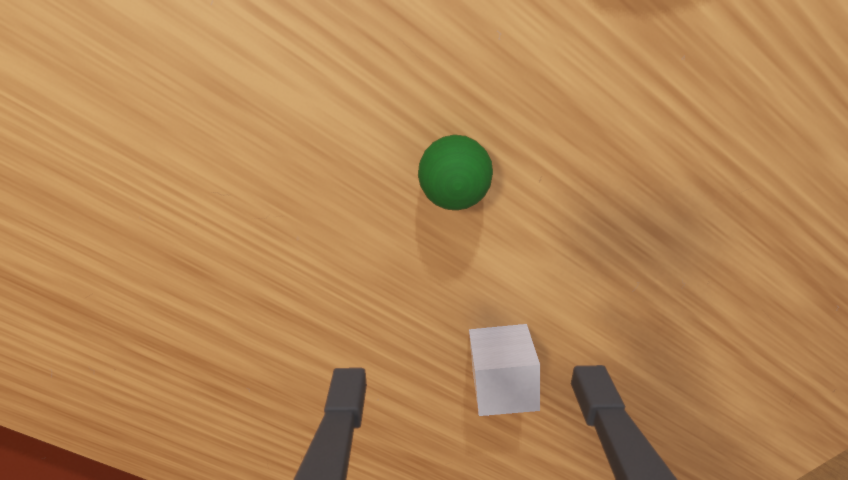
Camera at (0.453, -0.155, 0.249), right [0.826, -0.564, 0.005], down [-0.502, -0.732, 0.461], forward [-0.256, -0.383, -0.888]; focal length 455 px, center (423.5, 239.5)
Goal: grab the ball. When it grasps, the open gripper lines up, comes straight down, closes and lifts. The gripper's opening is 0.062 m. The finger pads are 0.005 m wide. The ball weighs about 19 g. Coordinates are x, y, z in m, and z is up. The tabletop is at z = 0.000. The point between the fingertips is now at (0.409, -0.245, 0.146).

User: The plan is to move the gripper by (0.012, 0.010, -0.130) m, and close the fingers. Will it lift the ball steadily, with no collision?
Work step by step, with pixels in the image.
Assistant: Open fingertips: (399, 181) and (513, 179)
Their height above the table: 0.017 m
Way in: clear.
The fingers overlap it by 0.023 m from their tips.
Width at the pads: 0.038 m
Once gripped, the pads press on it about 10° from head-on.
Weight: about 19 g
Center of mass: (455, 173), 0.005 m horizontally from the middle of where it's gripped
The pads can hold that.
Answer: Yes

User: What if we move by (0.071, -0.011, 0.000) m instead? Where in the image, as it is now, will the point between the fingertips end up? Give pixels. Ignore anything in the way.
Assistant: (713, 288)

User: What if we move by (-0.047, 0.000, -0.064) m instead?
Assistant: (367, 318)

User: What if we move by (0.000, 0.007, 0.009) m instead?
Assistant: (458, 382)

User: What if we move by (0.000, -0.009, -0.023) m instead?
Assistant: (475, 343)

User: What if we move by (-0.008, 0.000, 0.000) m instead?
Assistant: (448, 387)

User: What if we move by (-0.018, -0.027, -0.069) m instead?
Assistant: (453, 321)

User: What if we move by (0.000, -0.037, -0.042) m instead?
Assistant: (506, 357)

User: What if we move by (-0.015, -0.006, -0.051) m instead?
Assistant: (434, 310)
